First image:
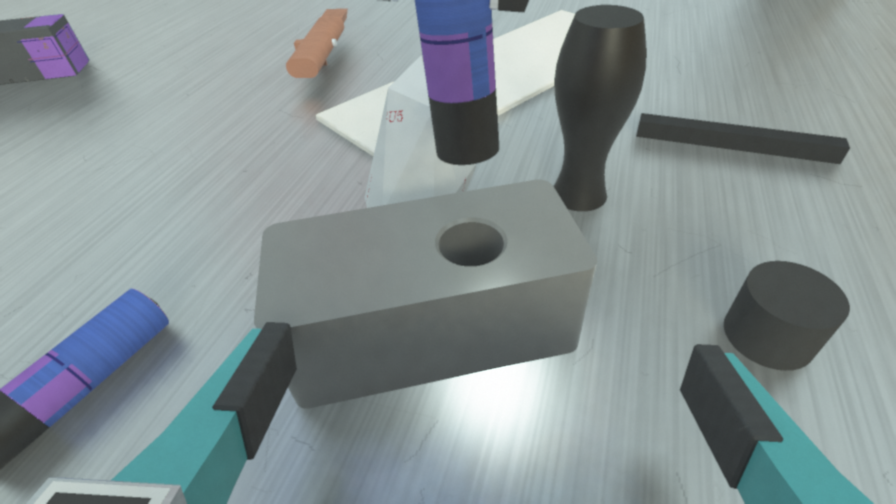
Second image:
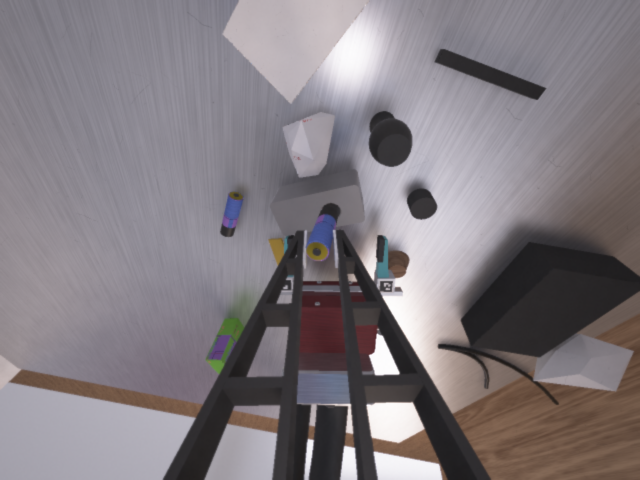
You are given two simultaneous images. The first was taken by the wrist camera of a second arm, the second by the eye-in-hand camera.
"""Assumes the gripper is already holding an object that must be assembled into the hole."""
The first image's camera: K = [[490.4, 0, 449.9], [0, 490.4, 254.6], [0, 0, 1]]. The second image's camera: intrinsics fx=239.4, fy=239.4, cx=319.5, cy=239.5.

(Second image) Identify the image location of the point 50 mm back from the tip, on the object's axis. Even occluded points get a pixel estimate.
(316, 251)
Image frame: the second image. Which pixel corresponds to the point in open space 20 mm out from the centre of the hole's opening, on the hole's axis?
(329, 225)
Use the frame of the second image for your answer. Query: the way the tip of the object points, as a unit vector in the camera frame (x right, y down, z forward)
[0.17, -0.51, 0.84]
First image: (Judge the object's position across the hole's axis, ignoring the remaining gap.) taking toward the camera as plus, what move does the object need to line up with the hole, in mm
+8.7 mm
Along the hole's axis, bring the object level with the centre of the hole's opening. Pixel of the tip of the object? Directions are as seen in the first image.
(469, 217)
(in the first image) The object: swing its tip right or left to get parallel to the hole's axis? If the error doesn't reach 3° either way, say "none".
left
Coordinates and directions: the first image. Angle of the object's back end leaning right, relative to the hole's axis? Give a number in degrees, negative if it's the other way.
-4
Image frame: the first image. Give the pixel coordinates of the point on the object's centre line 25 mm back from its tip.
(456, 33)
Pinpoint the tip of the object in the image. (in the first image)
(468, 151)
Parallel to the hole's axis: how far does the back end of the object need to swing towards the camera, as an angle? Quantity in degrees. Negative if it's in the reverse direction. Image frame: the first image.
7
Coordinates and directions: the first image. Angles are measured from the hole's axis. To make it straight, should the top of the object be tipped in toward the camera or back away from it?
It should be tipped 7 degrees in toward the camera.
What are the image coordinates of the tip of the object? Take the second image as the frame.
(328, 215)
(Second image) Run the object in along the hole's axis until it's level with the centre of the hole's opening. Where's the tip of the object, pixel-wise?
(330, 202)
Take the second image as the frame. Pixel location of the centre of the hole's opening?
(331, 211)
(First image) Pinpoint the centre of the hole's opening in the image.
(471, 240)
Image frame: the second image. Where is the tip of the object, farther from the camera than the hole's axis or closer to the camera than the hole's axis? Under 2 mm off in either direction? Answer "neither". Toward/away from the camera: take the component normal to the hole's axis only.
closer
